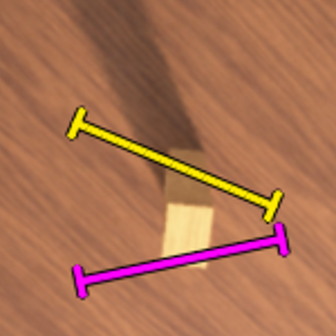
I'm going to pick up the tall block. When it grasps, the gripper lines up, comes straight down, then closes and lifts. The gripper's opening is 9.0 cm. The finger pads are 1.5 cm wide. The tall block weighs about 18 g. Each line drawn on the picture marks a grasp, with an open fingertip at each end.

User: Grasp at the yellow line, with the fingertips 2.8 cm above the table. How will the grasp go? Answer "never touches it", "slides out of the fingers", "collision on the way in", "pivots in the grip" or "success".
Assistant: success
